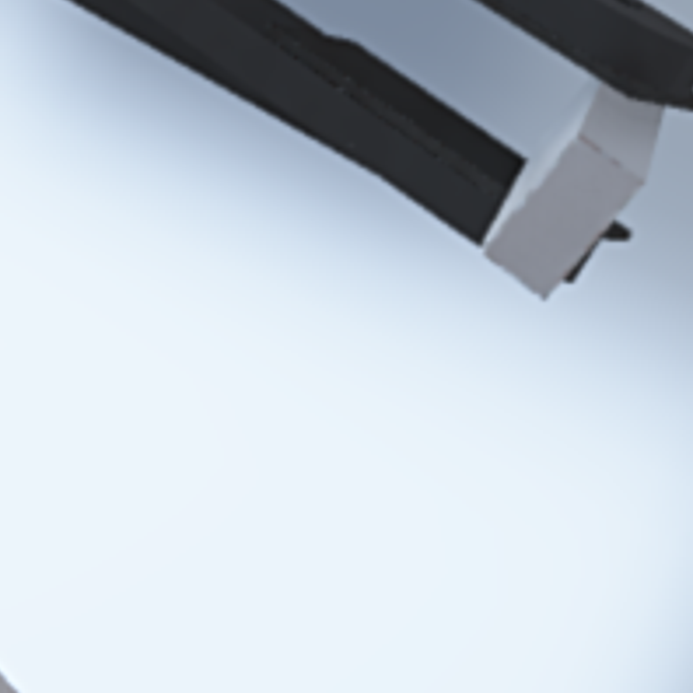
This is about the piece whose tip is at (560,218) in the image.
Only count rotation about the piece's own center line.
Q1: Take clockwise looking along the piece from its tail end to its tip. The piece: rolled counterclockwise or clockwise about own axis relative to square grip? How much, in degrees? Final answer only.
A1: 7 deg counterclockwise
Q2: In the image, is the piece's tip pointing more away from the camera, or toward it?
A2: Toward
